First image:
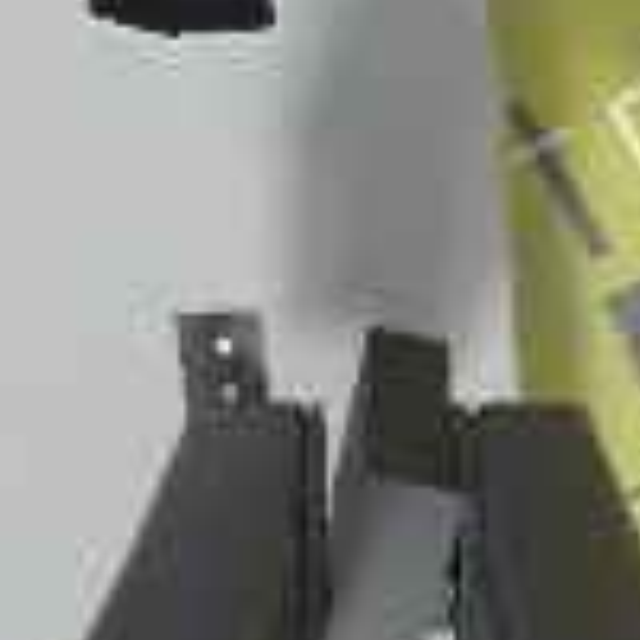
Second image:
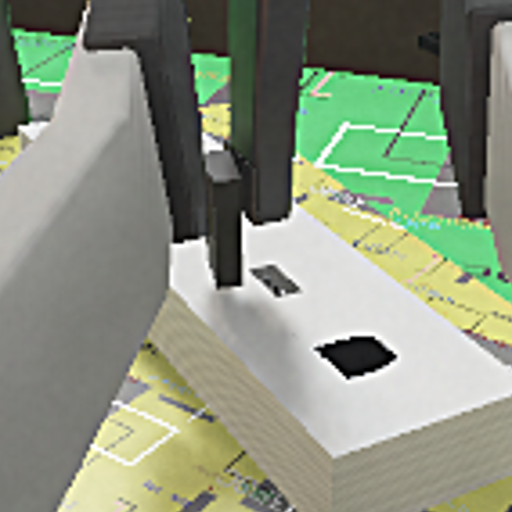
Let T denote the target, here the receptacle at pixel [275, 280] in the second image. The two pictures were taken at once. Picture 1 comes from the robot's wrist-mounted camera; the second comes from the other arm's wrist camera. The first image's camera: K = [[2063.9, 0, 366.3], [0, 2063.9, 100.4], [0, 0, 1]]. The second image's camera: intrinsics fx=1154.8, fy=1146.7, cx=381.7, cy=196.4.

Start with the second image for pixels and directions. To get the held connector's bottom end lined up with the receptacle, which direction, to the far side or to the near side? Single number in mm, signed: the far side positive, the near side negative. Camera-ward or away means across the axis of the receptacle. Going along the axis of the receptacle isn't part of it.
+6.8

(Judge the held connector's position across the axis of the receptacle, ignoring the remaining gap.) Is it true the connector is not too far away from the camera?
Yes

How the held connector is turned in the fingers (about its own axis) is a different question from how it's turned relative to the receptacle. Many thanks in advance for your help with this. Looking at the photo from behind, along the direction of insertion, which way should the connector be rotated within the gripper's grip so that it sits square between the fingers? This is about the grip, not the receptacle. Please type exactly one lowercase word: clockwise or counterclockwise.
counterclockwise

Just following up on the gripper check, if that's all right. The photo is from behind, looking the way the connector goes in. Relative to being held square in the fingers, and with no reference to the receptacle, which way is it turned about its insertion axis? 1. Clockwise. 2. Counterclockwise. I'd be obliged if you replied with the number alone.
1

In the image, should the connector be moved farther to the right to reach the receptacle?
Yes

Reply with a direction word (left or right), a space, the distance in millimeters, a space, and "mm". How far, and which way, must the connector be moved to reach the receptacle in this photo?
right 12.7 mm

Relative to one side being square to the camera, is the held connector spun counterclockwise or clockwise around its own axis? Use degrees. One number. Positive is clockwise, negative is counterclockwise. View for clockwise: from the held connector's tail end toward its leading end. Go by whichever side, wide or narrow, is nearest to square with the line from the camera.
-7.5

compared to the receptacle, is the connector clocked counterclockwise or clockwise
clockwise

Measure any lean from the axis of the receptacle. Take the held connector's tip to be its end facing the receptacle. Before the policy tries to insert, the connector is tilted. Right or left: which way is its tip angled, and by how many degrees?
Right, 2.6 degrees

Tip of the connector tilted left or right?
Right
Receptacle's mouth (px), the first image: [227, 399]
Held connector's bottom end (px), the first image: [388, 417]
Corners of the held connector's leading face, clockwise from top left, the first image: [369, 323], [448, 340], [407, 509], [329, 493]
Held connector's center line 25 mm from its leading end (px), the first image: [387, 562]
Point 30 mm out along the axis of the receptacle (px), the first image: [173, 569]
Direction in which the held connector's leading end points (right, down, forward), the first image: [0.01, -0.27, 0.96]
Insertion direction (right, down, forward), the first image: [0.07, -0.27, 0.96]
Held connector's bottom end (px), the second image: [225, 272]
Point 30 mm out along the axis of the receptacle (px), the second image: [278, 174]
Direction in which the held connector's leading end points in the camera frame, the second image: [-0.02, 0.89, 0.45]
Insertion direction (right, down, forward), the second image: [-0.06, 0.91, 0.42]
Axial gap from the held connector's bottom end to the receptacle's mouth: 5.9 mm
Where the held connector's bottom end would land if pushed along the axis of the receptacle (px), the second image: [225, 293]
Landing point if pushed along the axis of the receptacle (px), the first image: [392, 388]

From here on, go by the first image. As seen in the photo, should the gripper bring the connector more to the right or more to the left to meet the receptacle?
It should bring it more to the left.
